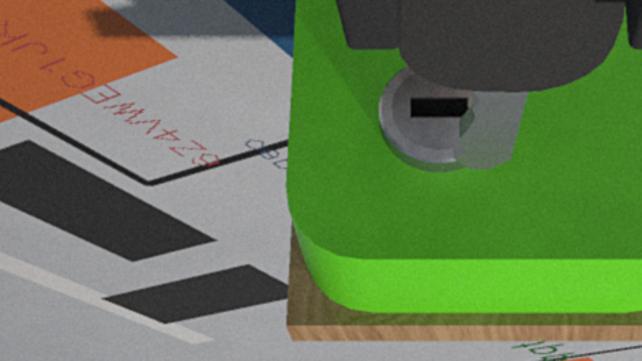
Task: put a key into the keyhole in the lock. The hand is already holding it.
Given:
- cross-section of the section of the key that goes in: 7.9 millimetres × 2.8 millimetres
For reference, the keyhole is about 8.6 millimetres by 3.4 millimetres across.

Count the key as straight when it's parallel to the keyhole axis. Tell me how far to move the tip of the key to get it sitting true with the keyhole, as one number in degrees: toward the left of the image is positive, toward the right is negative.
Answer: -2.8°
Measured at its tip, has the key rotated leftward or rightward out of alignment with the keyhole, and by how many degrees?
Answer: Leftward, 2.8°
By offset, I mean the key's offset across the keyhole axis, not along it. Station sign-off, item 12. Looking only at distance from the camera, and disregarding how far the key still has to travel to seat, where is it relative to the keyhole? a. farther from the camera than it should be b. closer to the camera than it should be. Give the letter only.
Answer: b
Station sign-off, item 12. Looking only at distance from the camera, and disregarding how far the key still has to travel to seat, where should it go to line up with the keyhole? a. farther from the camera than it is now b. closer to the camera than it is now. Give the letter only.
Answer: a
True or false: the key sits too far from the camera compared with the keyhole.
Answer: False
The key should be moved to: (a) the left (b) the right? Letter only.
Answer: a
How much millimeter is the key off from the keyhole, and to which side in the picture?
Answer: 6.1 mm to the right
